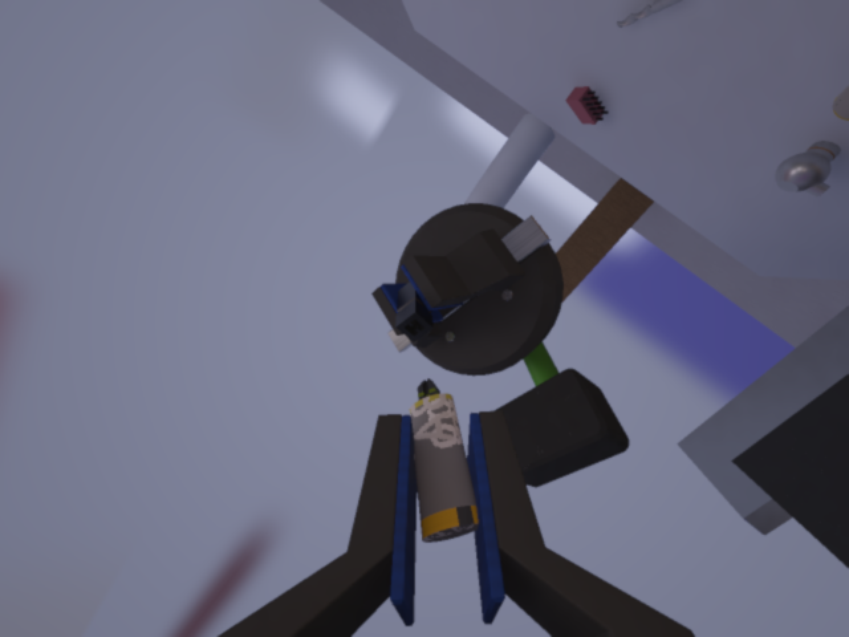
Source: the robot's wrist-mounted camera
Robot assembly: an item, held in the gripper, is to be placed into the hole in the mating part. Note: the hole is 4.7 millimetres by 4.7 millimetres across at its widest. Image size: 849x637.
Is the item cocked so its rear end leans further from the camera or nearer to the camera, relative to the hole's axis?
Further

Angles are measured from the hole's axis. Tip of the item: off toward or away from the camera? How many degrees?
Toward, 6°

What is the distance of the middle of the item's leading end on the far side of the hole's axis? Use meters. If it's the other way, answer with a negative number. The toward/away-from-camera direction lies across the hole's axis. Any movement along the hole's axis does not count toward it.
-0.0030

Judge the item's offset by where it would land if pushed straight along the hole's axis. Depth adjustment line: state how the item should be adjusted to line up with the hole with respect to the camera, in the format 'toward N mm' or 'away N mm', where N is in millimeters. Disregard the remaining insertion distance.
away 3.0 mm

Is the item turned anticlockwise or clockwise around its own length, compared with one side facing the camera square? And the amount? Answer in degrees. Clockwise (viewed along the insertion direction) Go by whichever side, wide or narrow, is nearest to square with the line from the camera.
Hard to tell from this view: somewhere between 5° clockwise and 24° anticlockwise. I'd look again from closer, or from another side.

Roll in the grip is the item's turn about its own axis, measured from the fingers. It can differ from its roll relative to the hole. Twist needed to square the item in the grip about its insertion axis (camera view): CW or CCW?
CW

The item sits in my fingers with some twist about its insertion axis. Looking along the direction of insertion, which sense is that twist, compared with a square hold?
Counterclockwise

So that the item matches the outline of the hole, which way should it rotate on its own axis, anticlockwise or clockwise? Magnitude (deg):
Can't tell exactly from this view: somewhere between 1° anticlockwise and 31° anticlockwise. I'd look again from closer, or from another side.

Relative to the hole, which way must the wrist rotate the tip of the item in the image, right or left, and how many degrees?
Right, 5 degrees

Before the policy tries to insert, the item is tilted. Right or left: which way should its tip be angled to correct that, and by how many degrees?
Right, 5 degrees

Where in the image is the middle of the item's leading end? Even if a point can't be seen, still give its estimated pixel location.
(427, 381)

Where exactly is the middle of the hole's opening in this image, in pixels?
(414, 327)

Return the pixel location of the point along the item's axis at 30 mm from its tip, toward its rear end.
(449, 520)

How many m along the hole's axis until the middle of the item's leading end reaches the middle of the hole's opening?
0.0258 m

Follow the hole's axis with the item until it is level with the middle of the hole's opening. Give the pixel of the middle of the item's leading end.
(424, 319)

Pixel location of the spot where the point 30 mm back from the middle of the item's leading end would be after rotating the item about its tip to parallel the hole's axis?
(434, 514)

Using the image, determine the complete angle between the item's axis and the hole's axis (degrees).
8°

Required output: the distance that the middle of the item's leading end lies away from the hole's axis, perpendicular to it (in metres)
0.0043 m
